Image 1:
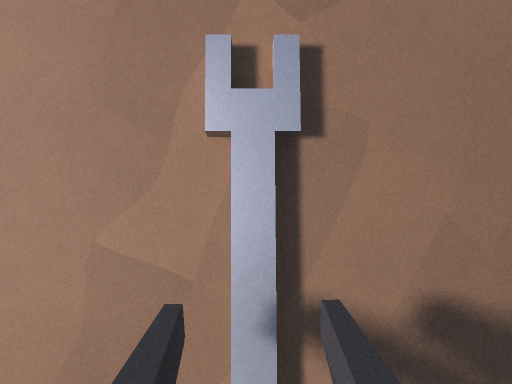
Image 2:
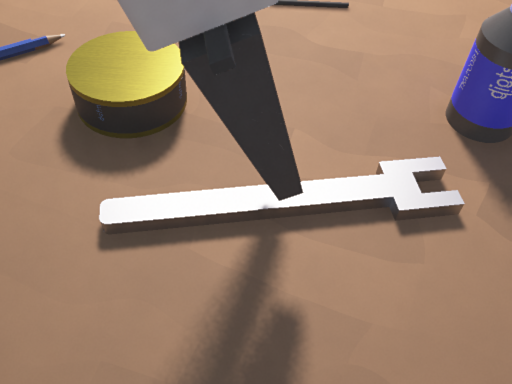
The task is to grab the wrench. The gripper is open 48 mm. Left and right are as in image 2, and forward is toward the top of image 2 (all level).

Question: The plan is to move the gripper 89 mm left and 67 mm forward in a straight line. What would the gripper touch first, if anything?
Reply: Nothing
